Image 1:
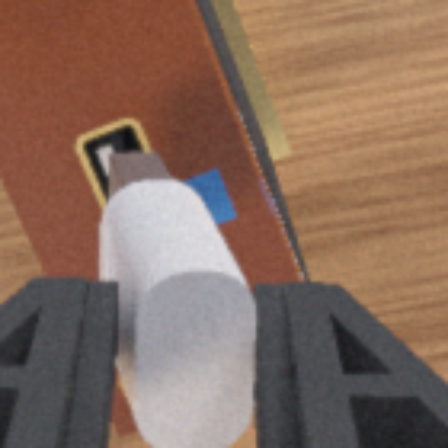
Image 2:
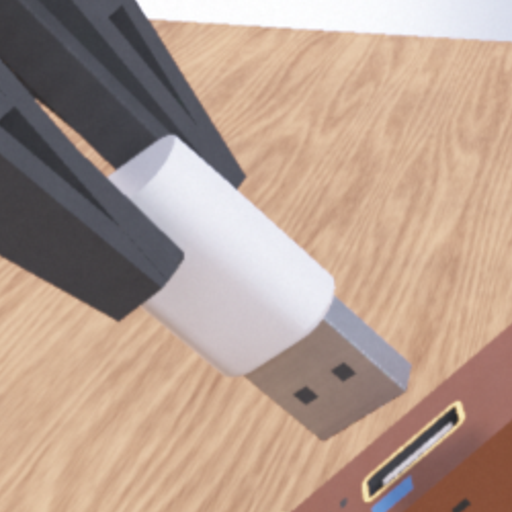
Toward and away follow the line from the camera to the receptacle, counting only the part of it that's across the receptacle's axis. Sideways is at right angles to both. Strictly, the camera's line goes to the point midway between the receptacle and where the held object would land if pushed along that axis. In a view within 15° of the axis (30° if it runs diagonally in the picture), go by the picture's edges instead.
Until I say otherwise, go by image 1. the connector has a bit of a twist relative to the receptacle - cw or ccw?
cw

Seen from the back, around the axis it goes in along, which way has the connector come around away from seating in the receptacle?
Clockwise

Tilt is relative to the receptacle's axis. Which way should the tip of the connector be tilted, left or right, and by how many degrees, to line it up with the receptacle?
Right, 6.6 degrees

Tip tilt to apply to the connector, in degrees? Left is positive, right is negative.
-6.6°

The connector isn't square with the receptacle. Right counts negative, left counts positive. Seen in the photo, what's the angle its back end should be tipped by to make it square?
6.6°
